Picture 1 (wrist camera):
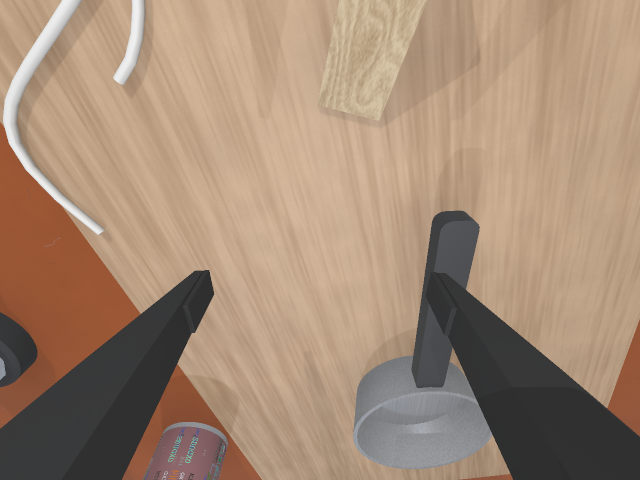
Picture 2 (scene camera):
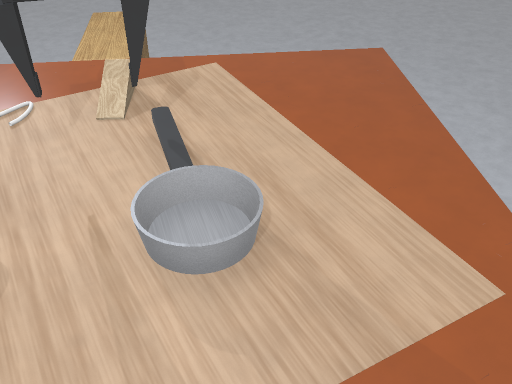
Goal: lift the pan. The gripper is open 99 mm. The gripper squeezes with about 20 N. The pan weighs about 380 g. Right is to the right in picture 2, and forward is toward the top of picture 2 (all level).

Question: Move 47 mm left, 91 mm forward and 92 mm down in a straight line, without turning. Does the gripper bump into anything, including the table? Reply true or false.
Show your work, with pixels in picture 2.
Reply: Path of the gripper's tip: (87, 89) to (82, 121)
Height above the table: 76 mm to -16 mm
After 99 mm, a finger hits the wedge at (123, 106).
Answer: true
